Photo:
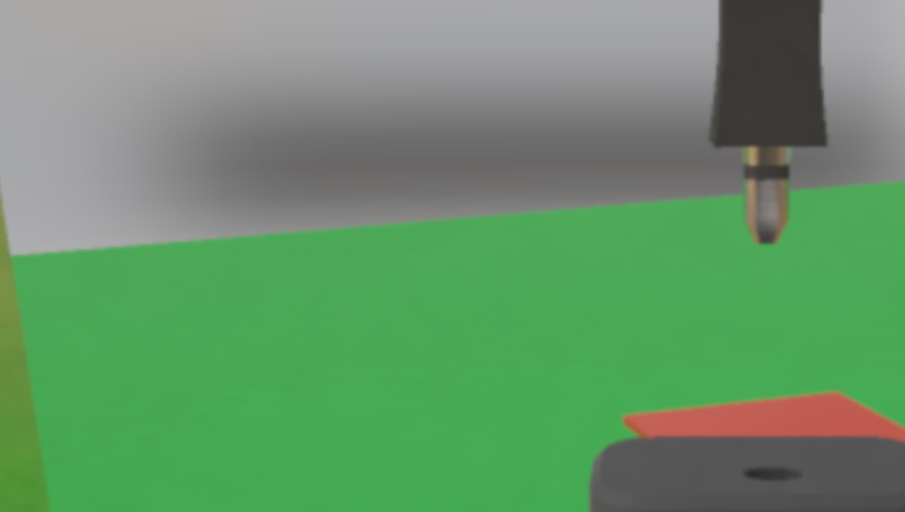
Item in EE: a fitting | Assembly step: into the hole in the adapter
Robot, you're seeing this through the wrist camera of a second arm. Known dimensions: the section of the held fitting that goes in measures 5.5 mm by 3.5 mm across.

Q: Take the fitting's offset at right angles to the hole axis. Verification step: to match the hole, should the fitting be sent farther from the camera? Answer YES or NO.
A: NO
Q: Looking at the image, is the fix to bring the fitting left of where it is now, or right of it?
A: The fix is to bring it right.
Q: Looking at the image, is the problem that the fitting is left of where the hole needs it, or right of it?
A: It's left of it.
